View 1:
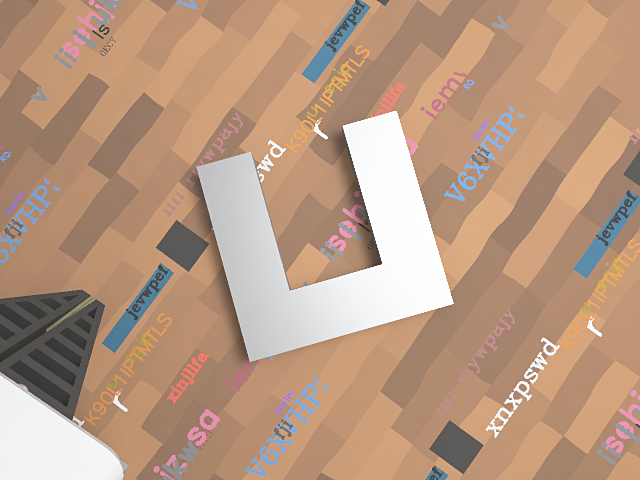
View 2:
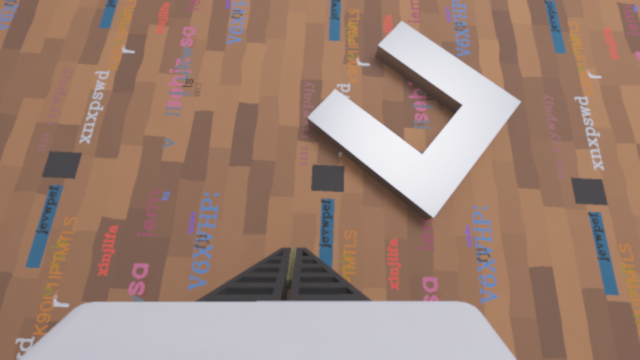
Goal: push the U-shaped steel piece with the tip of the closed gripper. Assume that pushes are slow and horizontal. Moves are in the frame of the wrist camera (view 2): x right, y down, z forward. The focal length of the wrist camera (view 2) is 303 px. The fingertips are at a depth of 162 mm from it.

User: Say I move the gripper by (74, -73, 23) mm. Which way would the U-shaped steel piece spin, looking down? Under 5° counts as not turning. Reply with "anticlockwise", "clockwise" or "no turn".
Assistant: no turn
